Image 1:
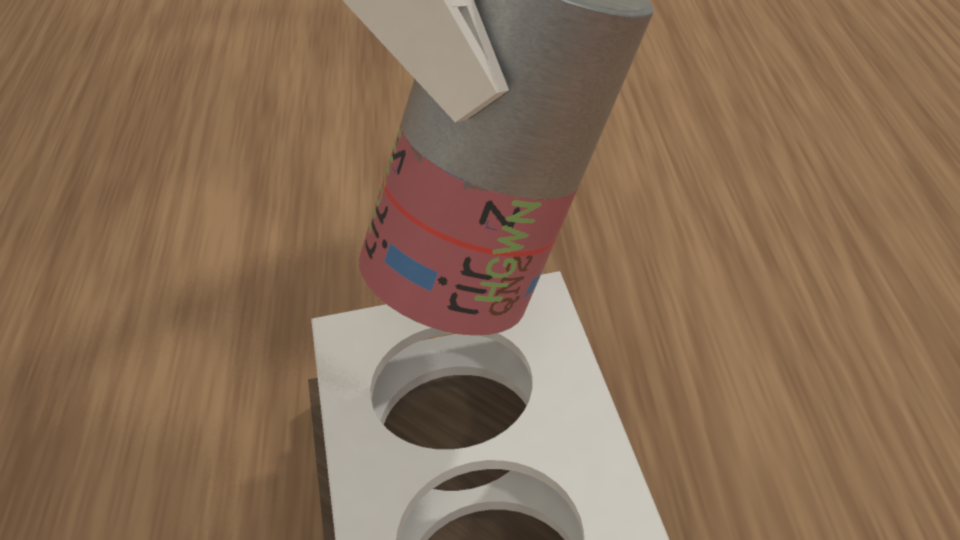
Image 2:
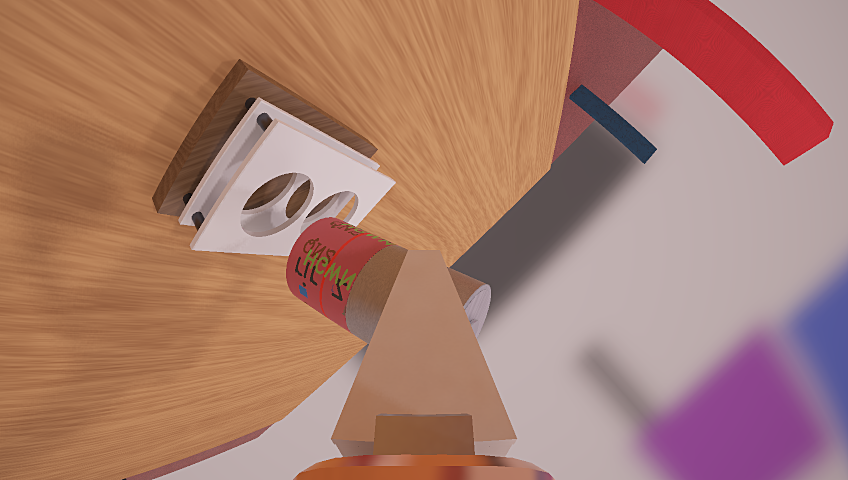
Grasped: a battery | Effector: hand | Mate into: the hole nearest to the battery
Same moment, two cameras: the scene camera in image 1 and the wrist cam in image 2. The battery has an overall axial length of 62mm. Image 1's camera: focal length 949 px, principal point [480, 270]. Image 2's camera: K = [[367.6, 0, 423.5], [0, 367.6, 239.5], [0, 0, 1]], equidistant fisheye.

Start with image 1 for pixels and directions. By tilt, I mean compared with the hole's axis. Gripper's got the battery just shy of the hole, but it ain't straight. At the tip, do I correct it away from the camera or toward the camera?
Away

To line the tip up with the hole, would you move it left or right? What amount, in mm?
Left, 0.9 mm

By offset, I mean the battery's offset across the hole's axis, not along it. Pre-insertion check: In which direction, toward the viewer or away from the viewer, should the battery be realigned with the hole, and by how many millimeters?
Away from the viewer, 0.8 mm

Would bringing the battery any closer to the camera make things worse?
Yes

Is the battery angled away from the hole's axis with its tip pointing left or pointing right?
Left

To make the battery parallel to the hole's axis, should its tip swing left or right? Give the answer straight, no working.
Right
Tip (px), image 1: [442, 282]
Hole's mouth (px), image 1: [451, 383]
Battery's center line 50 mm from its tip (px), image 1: [533, 35]
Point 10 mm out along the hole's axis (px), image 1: [447, 351]
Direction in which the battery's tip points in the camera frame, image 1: [-0.32, 0.81, 0.49]
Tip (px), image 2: [320, 259]
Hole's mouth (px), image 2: [278, 206]
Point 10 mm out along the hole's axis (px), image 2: [290, 223]
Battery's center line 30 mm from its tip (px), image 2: [382, 293]
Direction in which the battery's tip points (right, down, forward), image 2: [-0.83, -0.34, 0.44]
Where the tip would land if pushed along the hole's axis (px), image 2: [280, 205]
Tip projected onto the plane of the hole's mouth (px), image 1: [455, 385]

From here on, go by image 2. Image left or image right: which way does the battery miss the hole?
Image right

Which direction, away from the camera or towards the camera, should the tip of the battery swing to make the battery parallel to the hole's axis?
Towards
